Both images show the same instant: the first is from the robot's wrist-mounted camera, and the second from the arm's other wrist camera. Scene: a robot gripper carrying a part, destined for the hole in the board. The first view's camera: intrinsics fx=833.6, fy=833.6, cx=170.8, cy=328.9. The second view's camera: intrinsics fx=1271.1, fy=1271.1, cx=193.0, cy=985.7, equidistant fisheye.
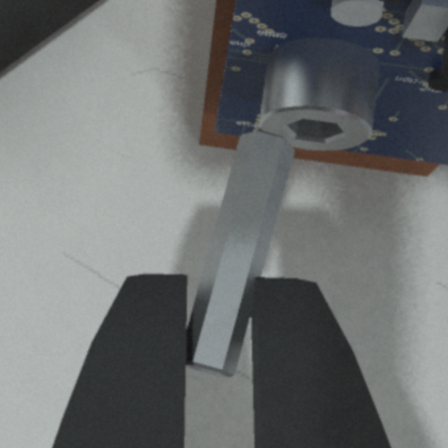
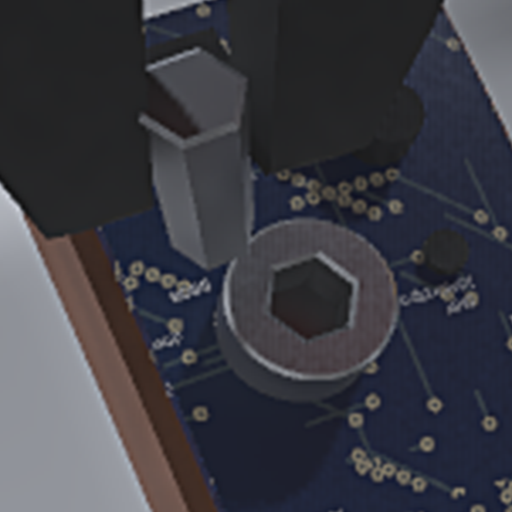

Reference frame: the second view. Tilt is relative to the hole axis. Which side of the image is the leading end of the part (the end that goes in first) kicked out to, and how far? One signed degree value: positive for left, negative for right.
-6°

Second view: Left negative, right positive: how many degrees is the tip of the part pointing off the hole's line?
6°

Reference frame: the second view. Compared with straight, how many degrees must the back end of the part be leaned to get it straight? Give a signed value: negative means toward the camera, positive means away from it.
+5°

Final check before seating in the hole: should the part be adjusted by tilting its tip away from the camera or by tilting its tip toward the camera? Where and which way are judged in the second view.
It should be adjusted by tilting its tip 5° toward the camera.
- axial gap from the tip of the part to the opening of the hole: 4.9 mm
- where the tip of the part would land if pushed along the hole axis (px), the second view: x=209, y=249
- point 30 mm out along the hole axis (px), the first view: x=287, y=345
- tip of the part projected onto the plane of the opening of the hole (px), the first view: x=273, y=104
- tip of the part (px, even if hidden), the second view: x=213, y=232
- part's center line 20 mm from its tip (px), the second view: x=200, y=153
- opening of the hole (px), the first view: x=314, y=131
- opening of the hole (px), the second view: x=312, y=296

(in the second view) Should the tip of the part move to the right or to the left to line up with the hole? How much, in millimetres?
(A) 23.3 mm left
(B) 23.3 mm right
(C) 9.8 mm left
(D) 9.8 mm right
D

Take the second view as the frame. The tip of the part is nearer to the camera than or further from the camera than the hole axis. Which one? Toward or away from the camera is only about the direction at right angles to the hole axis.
further

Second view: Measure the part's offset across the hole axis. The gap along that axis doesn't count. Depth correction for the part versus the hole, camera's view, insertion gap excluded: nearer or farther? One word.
nearer
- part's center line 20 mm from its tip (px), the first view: x=228, y=287
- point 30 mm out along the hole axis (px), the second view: x=381, y=174
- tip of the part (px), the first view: x=268, y=140
